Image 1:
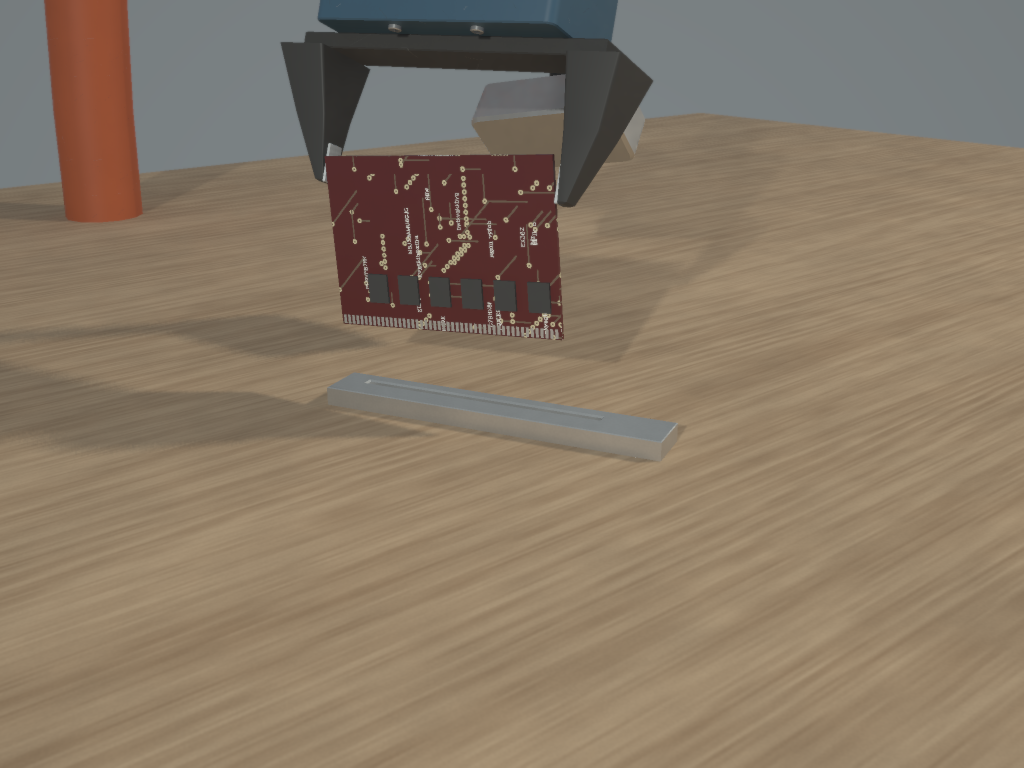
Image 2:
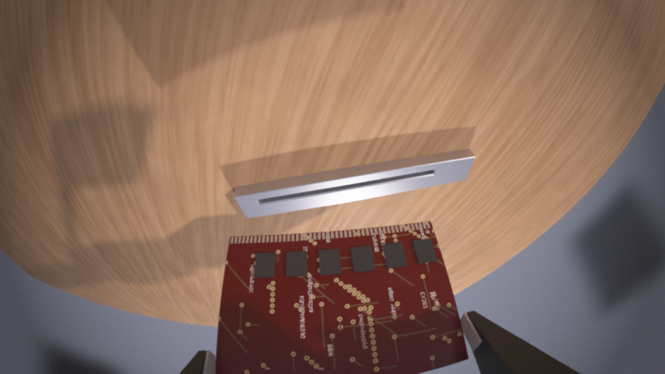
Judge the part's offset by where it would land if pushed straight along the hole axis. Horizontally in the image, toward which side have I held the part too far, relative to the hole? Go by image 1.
The left.

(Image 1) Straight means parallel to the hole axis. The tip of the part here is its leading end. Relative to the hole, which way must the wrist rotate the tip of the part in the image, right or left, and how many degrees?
Left, 4 degrees

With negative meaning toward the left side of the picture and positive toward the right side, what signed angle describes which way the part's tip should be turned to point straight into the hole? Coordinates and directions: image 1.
-4°

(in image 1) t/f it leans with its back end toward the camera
false

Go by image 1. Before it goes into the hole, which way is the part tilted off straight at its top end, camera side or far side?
Far side

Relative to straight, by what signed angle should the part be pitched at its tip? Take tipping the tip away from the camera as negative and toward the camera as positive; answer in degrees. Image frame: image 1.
-2°

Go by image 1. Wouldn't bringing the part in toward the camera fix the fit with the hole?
Yes

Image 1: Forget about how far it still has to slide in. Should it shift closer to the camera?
Yes

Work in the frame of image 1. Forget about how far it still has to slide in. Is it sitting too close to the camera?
No
